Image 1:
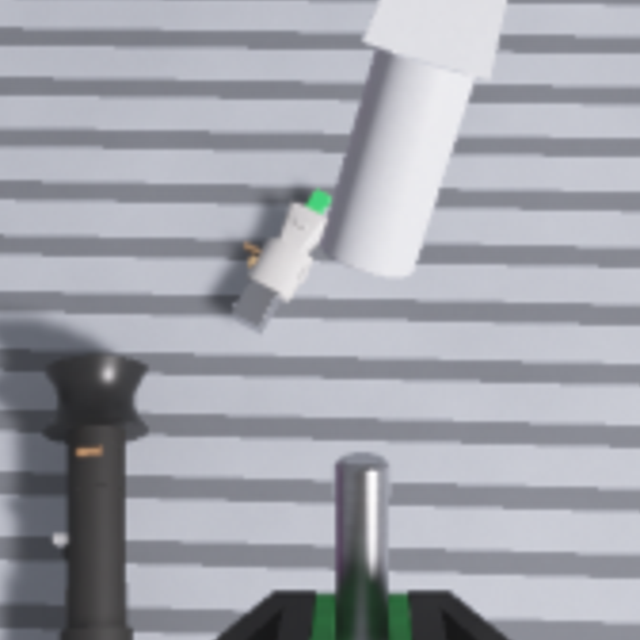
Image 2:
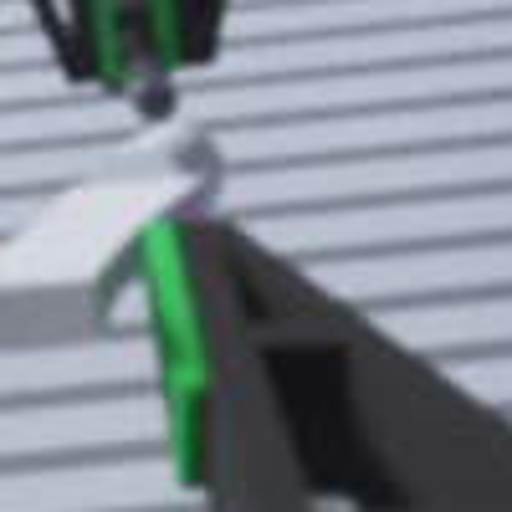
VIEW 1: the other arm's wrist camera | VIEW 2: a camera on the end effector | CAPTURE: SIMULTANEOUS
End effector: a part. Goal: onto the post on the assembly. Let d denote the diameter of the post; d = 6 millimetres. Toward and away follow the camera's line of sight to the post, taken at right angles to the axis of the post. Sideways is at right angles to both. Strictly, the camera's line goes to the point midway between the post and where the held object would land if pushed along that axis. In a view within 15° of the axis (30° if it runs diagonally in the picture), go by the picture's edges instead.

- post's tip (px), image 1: (361, 458)
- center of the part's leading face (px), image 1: (365, 258)
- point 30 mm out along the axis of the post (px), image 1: (361, 175)
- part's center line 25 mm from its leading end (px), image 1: (436, 26)
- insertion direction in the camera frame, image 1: [0.00, 0.99, 0.16]
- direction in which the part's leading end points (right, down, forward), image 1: [-0.28, 0.90, 0.33]
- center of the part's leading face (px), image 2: (178, 171)
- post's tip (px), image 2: (155, 102)
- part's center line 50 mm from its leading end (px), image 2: (65, 264)
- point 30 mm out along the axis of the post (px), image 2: (190, 175)
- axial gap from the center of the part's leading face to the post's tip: 21.1 mm
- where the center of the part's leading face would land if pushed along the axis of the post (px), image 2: (155, 120)
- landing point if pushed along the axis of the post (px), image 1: (365, 452)

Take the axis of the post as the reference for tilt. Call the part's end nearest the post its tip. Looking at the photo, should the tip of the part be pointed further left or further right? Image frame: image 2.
It should be pointed further left.

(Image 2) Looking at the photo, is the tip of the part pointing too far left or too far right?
It's pointing too far right.

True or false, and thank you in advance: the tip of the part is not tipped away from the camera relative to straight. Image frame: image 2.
False

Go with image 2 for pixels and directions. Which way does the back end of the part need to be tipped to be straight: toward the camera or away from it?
The back end needs to be tipped away from the camera.

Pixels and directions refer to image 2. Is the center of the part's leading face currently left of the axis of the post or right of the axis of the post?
left

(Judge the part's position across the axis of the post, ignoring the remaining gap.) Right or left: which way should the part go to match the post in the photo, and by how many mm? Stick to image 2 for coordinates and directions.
Right, 1.0 mm

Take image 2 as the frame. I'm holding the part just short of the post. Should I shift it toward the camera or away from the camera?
I should shift it toward the camera.

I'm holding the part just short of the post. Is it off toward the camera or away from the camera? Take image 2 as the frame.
It's off away from the camera.
